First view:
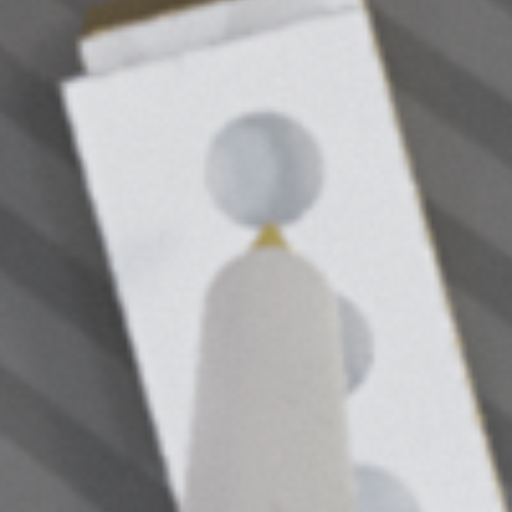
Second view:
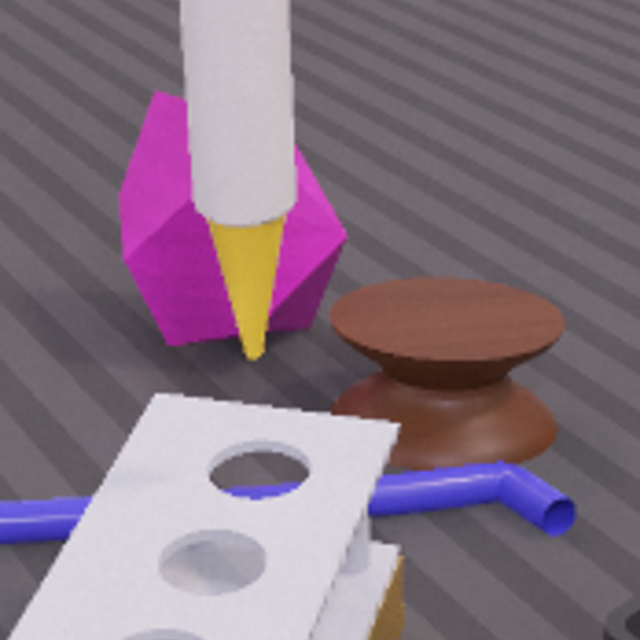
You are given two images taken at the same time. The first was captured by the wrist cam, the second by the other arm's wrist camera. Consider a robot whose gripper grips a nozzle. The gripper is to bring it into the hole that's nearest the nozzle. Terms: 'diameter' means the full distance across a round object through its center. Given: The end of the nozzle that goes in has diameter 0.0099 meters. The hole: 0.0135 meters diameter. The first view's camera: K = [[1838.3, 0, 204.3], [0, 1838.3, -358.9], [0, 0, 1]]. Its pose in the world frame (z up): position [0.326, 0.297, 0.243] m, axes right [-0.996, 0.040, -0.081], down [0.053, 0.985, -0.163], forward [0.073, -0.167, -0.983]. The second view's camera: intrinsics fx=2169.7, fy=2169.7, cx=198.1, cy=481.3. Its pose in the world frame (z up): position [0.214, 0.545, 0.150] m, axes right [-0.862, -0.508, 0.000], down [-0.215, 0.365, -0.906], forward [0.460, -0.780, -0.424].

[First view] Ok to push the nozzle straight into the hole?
Yes. It's lined up and straight, so slide it straight in.
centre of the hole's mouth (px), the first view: (264, 170)
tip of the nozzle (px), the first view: (270, 232)
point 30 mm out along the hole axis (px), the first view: (264, 266)
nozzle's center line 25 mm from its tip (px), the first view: (269, 329)
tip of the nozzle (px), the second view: (254, 354)
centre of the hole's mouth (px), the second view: (259, 469)
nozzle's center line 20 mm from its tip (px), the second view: (245, 212)
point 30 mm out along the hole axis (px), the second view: (249, 267)
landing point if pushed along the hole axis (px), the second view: (259, 473)
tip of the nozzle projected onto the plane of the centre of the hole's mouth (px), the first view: (269, 177)
